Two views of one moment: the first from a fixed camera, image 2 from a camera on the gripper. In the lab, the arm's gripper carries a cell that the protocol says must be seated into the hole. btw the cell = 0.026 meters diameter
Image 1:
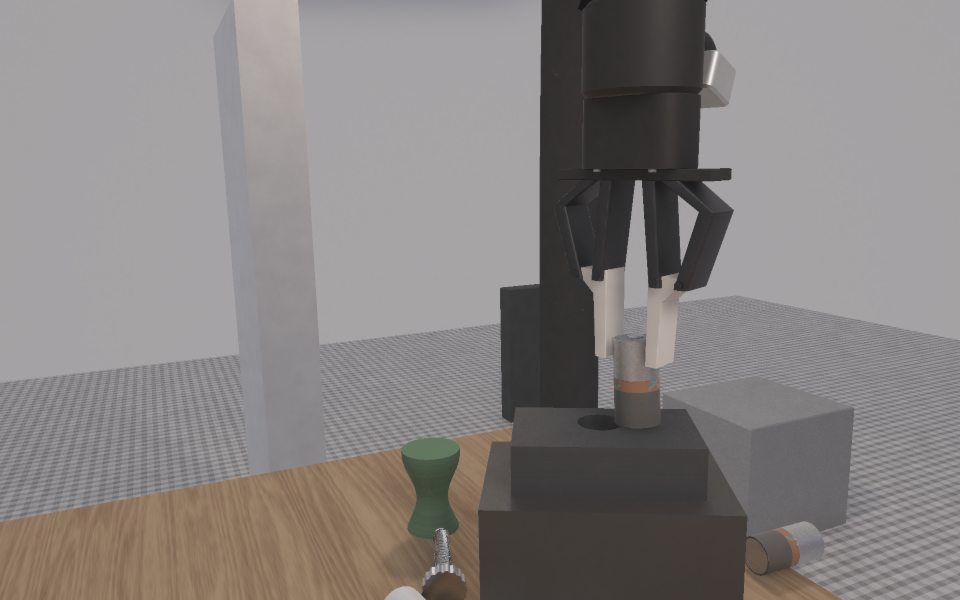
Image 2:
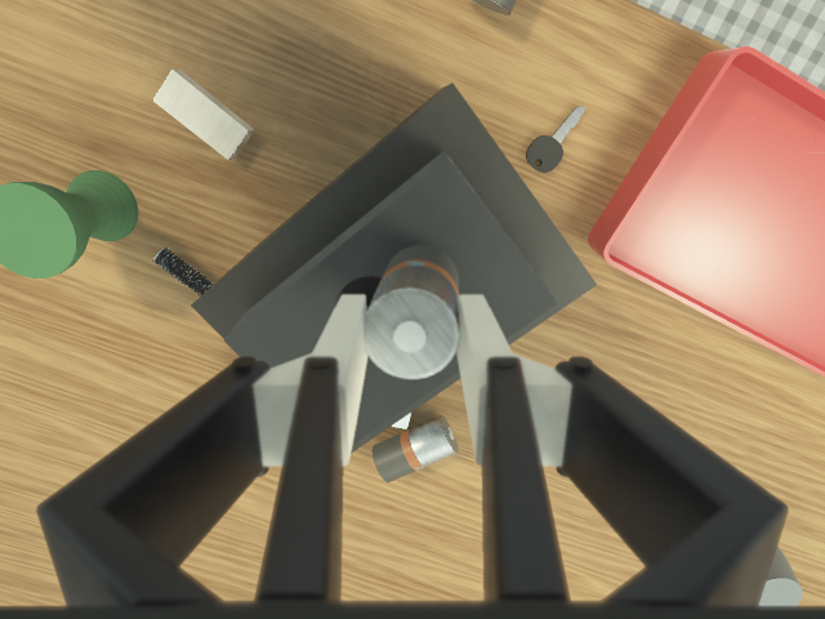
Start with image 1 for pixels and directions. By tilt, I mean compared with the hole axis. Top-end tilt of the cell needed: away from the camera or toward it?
The top end needs tilting 3° toward the camera.
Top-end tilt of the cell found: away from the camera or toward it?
The top end is tilted 3° away from the camera.
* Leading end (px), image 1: [637, 422]
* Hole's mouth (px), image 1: [600, 422]
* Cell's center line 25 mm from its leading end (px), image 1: [636, 380]
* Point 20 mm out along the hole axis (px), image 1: [600, 389]
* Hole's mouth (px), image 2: [371, 311]
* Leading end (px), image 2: [421, 281]
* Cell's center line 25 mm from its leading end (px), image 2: [416, 304]
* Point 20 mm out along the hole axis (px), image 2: [366, 333]
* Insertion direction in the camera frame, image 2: [0.01, -0.36, 0.93]
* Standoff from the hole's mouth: 1 mm
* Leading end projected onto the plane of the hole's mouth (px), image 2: [421, 280]
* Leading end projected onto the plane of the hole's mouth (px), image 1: [637, 423]
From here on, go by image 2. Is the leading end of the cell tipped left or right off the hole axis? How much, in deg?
Right, 4°
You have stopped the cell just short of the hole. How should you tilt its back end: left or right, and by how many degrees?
Right, 4°
